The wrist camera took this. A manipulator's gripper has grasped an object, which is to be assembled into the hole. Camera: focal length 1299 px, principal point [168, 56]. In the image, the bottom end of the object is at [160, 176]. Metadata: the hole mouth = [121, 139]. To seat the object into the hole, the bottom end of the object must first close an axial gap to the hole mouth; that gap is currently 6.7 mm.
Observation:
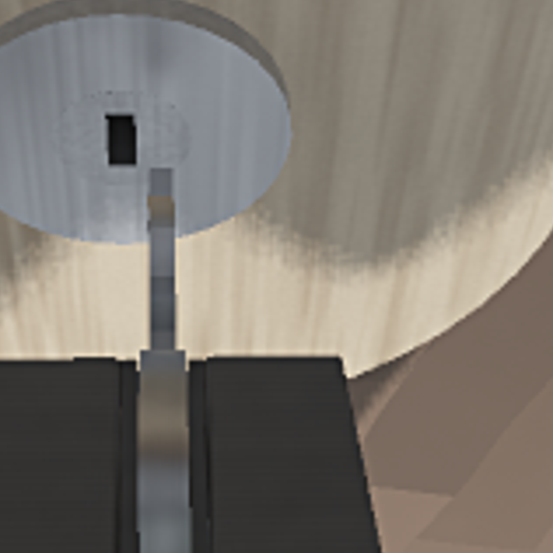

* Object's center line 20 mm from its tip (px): [163, 386]
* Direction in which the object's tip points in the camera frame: [-0.01, -0.70, 0.72]
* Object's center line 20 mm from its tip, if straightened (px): [163, 386]
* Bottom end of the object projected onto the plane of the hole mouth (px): [160, 118]
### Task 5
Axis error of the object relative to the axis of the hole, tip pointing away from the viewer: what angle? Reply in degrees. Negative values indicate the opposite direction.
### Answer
0
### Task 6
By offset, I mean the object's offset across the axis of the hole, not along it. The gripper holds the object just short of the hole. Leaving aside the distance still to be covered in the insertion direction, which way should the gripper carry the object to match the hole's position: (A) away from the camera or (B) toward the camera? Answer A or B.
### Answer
A
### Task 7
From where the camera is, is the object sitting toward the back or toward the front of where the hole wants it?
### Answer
front
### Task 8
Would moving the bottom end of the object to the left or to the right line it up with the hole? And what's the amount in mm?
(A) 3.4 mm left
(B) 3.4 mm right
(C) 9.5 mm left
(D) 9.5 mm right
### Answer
A
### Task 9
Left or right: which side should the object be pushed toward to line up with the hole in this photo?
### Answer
left
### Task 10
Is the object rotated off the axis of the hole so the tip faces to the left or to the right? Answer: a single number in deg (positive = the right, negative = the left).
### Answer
0
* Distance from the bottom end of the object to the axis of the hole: 4.4 mm
